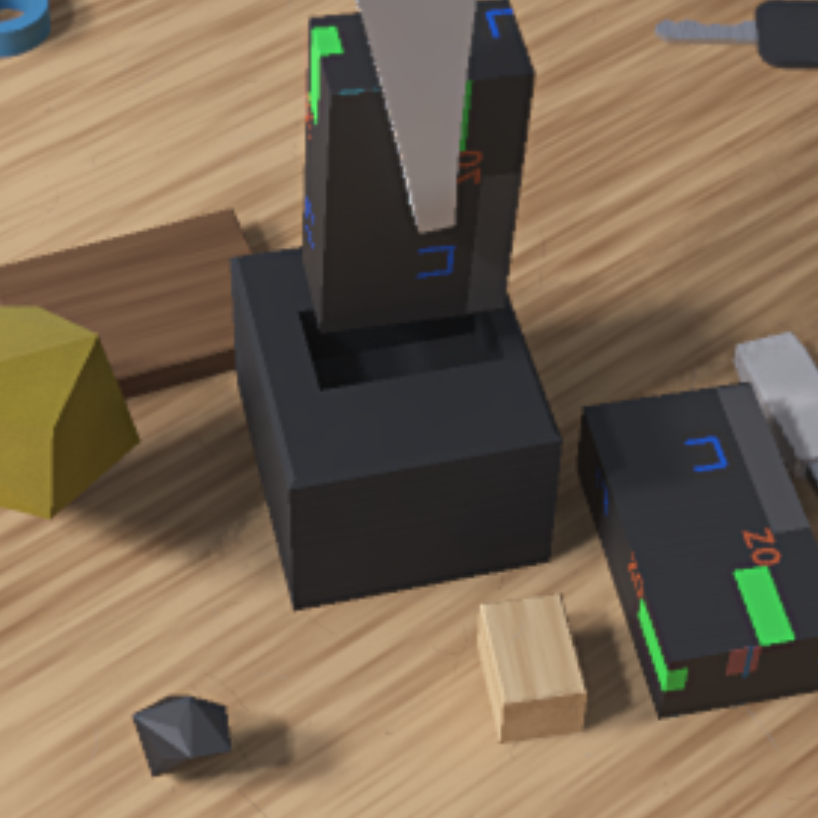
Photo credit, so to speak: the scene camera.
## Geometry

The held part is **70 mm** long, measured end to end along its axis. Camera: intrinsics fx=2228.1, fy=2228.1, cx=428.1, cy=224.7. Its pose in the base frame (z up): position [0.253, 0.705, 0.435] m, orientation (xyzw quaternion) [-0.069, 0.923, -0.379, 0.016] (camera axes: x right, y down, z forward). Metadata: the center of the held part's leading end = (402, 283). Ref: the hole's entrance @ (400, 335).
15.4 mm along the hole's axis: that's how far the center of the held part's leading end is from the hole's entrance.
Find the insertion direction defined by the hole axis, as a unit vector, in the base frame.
[0.00, 0.00, -1.00]
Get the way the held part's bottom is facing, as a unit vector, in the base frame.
[0.04, -0.03, -1.00]
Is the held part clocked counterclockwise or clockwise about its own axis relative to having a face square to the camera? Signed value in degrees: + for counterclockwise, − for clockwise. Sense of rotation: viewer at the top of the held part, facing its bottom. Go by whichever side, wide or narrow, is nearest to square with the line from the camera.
15
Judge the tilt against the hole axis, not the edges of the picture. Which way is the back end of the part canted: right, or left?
It's canted right.
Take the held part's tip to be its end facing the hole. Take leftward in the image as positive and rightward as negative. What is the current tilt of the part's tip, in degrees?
2°
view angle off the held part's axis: 41°
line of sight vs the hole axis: 42°
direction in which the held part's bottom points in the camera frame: [-0.06, 0.68, 0.73]
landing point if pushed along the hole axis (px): (401, 331)
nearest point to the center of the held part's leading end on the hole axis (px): (402, 287)
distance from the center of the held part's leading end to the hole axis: 1.1 mm
